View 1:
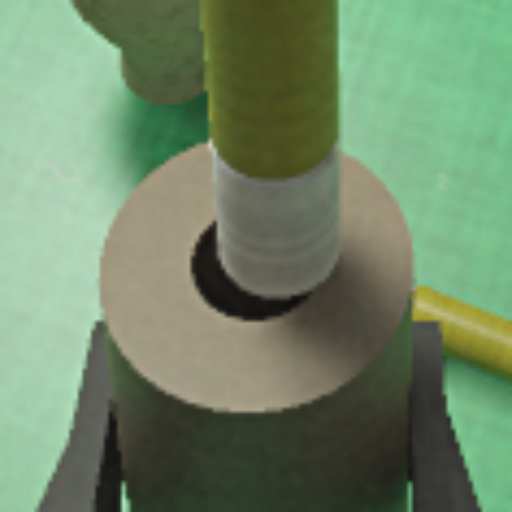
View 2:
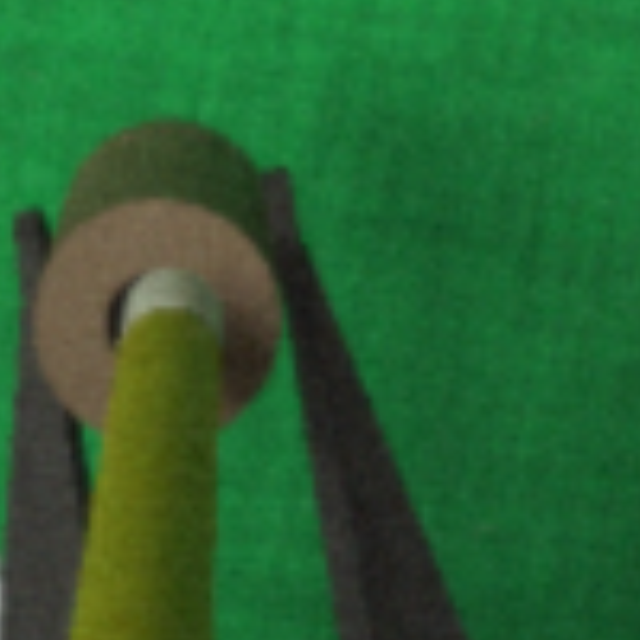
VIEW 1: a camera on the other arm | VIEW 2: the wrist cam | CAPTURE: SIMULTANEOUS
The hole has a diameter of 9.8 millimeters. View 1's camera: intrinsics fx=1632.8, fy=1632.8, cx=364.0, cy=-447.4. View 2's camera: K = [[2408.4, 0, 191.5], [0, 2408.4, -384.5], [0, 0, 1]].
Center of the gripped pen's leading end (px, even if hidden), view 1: x=280, y=250
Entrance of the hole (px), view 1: x=257, y=260
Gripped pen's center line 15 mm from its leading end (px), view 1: x=274, y=113
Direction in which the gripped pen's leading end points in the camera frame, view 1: [0.00, 0.86, 0.51]
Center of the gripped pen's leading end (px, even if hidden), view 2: x=173, y=313
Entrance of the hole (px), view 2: x=157, y=323
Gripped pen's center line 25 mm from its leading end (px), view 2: x=165, y=398
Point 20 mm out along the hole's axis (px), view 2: x=149, y=391
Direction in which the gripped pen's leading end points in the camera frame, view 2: [0.02, 0.00, 1.00]
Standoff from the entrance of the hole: 0.2 mm
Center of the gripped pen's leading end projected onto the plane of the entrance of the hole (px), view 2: x=173, y=312
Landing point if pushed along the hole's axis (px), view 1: x=280, y=252
